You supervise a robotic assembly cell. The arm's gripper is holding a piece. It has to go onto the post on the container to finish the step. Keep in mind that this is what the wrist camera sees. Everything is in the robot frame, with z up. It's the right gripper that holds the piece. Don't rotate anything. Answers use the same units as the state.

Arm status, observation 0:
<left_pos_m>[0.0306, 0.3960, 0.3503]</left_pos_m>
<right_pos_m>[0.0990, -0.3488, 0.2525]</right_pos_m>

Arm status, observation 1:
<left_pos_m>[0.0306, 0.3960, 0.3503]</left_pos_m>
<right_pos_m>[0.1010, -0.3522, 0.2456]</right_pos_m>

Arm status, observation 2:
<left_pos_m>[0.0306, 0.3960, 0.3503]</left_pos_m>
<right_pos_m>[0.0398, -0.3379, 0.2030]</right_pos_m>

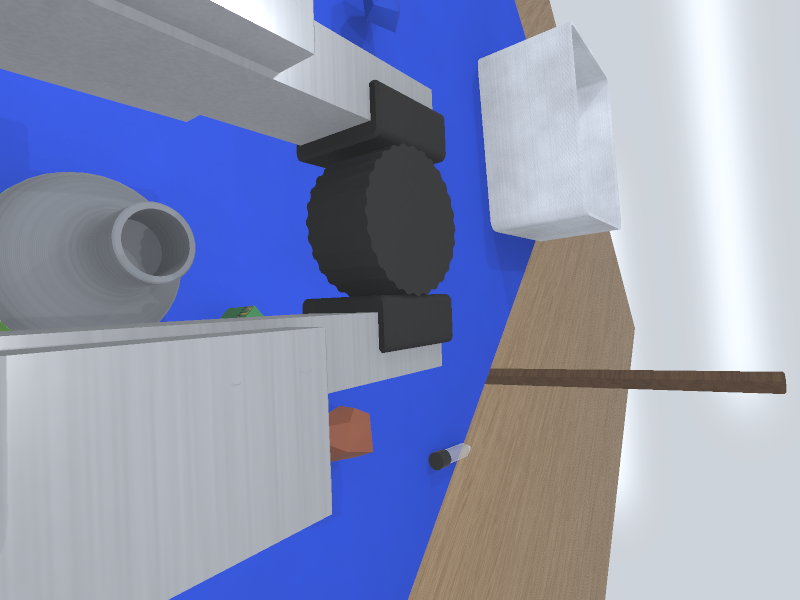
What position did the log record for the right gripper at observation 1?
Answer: [0.1010, -0.3522, 0.2456]
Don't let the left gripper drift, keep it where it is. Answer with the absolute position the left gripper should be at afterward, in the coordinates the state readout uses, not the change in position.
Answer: [0.0306, 0.3960, 0.3503]
